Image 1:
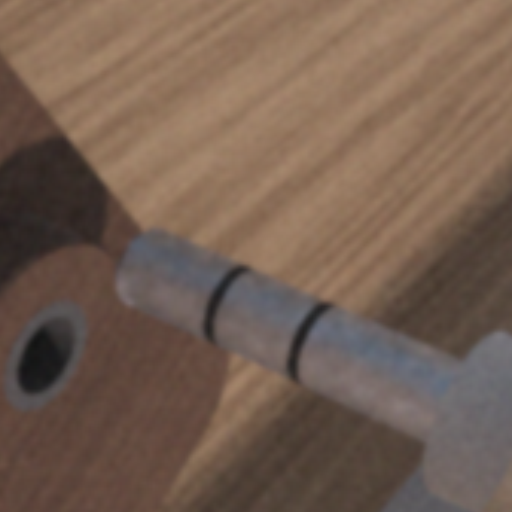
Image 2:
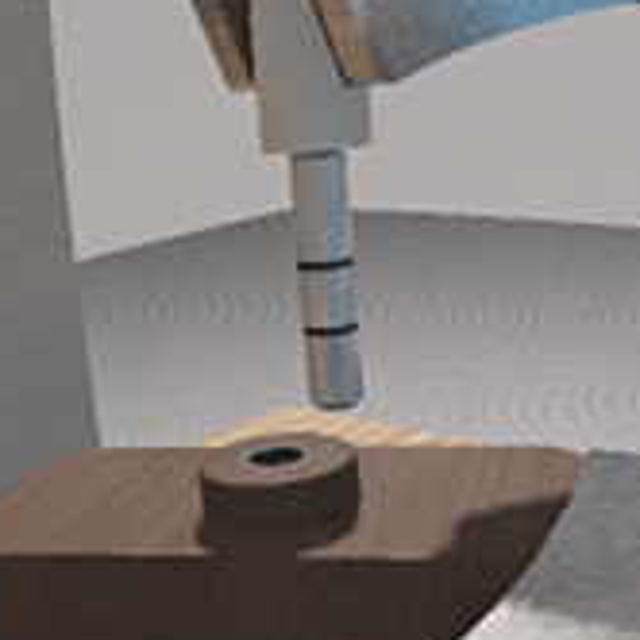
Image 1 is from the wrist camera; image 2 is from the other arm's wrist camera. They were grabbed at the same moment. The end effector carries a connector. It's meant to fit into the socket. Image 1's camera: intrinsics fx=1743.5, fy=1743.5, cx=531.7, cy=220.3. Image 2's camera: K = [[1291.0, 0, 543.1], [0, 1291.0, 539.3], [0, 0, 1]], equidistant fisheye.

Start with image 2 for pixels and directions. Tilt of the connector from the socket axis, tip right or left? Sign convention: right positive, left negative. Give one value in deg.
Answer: 0
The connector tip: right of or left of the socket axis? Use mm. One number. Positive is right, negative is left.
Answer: 7.9
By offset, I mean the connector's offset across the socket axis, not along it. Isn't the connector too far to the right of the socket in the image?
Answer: Yes
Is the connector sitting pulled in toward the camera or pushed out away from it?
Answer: Pulled in toward the camera, 10.6 mm.
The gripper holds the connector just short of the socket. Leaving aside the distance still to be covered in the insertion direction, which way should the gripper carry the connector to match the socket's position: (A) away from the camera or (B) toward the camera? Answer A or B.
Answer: A
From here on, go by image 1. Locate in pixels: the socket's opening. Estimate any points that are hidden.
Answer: (46, 355)
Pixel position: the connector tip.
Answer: (134, 261)
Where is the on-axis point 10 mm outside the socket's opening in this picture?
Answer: (142, 402)
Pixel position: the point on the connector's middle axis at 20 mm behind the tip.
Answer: (351, 359)
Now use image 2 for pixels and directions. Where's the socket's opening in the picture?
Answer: (276, 456)
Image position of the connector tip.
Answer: (337, 405)
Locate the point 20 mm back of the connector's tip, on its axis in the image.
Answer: (323, 235)
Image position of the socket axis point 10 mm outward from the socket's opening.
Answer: (268, 380)
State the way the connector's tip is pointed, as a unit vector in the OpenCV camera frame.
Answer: [0.04, 0.92, 0.39]
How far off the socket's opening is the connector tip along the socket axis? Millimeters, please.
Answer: 9.0 mm
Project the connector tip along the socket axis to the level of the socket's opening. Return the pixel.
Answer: (344, 478)
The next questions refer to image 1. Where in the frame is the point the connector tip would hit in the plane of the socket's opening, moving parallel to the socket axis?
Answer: (44, 220)
